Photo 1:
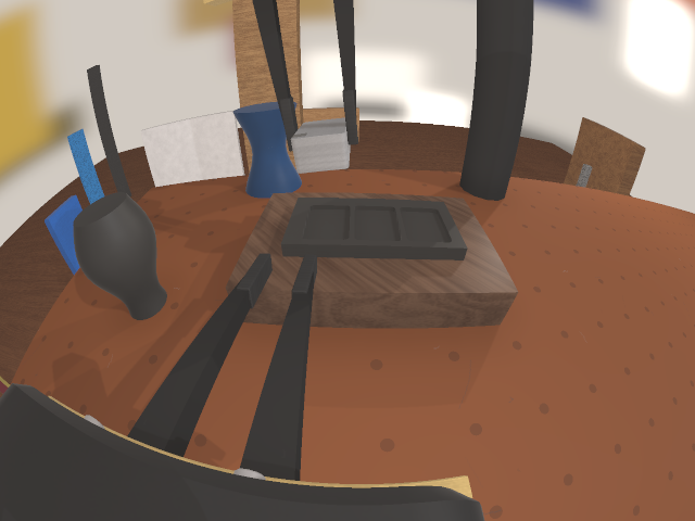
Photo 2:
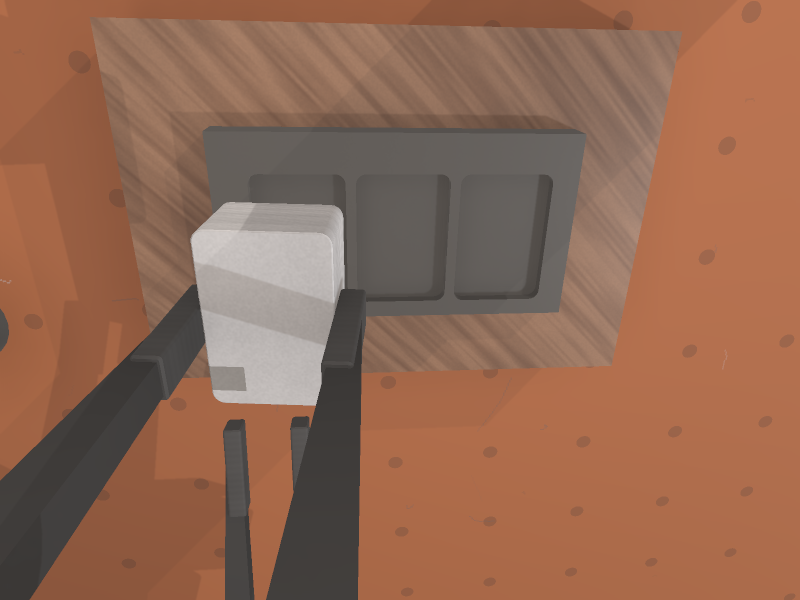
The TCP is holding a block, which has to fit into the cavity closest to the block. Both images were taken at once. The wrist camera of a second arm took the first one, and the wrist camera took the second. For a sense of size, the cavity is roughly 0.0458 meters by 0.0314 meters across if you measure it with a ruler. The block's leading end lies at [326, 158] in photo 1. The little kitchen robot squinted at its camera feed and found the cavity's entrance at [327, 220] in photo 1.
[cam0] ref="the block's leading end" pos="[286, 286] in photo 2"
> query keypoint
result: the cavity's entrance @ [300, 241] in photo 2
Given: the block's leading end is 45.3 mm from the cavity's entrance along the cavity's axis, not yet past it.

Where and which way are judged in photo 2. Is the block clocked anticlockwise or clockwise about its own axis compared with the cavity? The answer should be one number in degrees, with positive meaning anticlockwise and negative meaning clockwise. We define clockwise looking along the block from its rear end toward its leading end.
0
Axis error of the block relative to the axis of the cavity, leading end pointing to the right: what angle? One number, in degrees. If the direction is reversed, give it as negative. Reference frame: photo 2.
6
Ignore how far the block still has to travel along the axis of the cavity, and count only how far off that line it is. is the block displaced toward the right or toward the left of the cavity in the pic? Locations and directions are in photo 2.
toward the left
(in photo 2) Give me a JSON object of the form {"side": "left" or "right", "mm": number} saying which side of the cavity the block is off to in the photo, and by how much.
{"side": "left", "mm": 0.9}
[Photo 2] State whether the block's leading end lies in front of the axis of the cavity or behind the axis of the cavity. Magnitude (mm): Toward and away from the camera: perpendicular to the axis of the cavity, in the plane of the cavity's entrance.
in front, 3.5 mm
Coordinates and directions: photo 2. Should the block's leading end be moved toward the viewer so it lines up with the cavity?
no
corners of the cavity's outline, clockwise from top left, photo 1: [310, 205], [350, 205], [349, 239], [300, 238]
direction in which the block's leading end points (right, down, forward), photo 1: [0.10, 0.76, 0.64]
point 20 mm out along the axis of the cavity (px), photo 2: [295, 263]
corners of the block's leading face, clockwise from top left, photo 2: [218, 201], [343, 204], [346, 361], [237, 357]
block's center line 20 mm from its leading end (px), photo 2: [269, 322]
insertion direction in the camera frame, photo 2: [-0.08, -0.43, 0.90]
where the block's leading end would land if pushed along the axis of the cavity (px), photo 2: [299, 231]
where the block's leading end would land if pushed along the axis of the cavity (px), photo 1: [328, 218]
